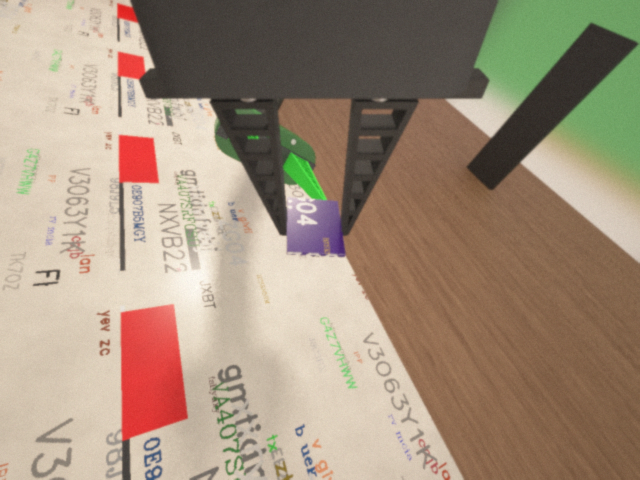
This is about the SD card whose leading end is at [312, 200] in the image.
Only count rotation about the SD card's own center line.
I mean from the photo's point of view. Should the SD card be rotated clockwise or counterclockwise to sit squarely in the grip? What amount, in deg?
Counterclockwise, 9°

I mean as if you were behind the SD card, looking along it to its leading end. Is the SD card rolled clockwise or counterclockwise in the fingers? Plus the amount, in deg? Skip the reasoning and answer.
Clockwise, 9°

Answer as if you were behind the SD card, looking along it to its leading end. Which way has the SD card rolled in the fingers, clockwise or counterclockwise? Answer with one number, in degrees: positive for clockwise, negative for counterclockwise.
9

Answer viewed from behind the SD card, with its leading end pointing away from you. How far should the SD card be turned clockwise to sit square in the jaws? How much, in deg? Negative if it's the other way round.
-9
